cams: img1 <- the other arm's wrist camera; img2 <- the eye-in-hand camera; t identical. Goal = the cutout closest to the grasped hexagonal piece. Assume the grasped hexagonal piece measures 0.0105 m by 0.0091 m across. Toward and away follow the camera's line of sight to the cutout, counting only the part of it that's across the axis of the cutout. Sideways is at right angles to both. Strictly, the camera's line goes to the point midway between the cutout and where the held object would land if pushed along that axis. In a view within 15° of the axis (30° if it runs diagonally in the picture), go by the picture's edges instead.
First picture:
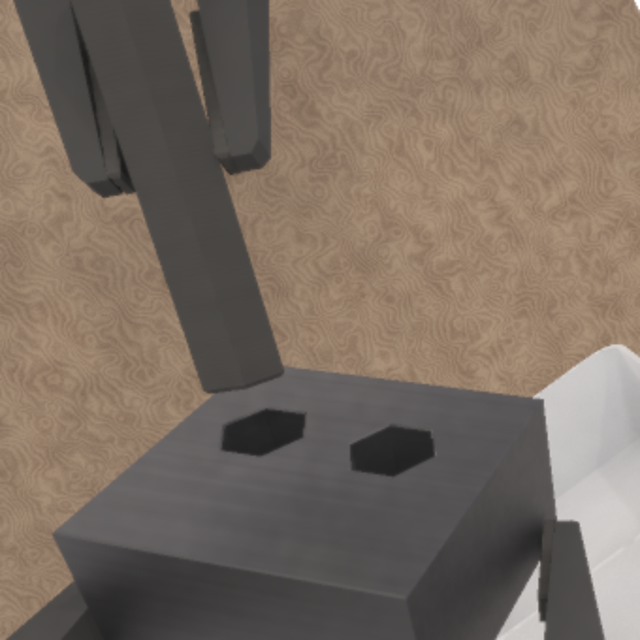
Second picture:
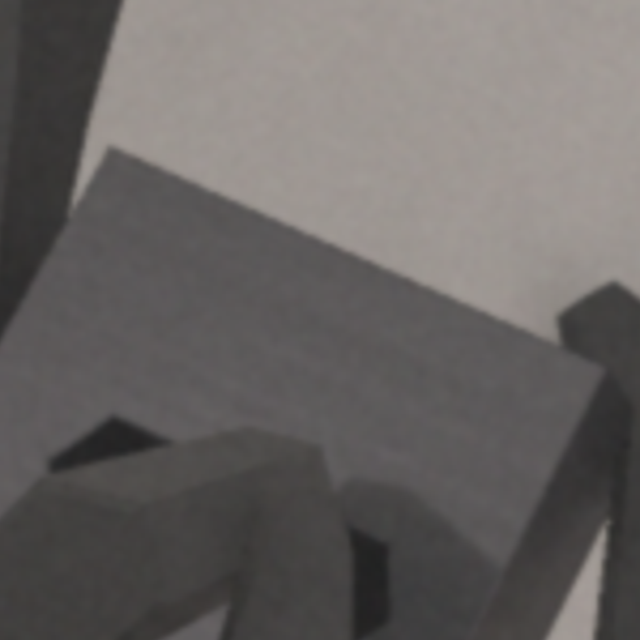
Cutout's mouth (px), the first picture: (263,430)
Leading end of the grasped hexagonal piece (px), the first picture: (245,381)
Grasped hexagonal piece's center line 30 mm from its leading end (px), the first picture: (158,111)
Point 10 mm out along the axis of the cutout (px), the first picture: (241,361)
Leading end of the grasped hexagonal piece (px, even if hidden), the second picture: (270,497)
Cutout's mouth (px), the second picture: (321,587)
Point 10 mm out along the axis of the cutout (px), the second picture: (280,564)
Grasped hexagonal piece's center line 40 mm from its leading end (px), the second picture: (110,560)
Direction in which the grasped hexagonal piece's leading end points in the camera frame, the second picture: [-0.04, -0.05, 1.00]
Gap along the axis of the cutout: 9.8 mm
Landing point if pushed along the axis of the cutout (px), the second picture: (310,523)
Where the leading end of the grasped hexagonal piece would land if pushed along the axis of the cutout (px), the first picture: (267,450)

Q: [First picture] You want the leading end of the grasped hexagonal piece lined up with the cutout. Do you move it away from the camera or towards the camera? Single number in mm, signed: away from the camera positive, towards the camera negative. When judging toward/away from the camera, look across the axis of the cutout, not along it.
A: 4.9

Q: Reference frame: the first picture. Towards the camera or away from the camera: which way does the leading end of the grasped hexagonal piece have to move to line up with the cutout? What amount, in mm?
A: Away, 4.9 mm

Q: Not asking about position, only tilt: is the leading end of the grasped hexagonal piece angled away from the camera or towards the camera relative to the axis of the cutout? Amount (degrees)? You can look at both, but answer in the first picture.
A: Towards, 17°

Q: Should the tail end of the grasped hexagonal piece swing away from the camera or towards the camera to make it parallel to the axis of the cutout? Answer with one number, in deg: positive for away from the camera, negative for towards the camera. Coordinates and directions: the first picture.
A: -17

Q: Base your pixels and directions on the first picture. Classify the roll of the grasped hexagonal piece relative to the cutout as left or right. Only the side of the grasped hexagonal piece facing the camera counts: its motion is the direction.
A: Right
